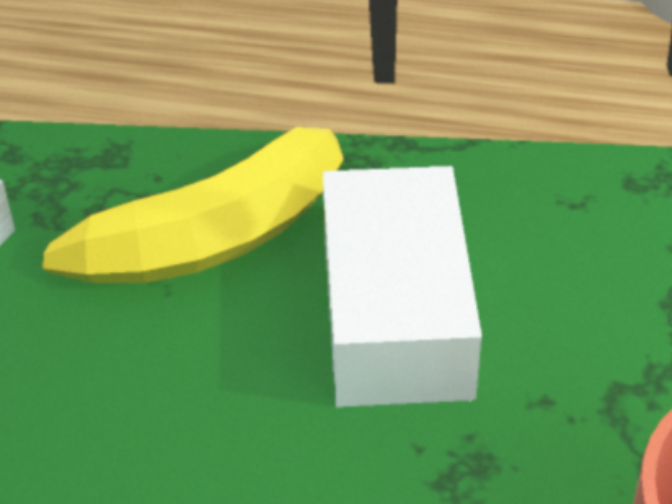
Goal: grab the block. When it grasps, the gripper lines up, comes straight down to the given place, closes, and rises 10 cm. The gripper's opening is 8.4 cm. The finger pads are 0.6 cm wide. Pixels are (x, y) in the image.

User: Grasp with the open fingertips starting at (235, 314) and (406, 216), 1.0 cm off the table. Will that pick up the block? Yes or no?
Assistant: No
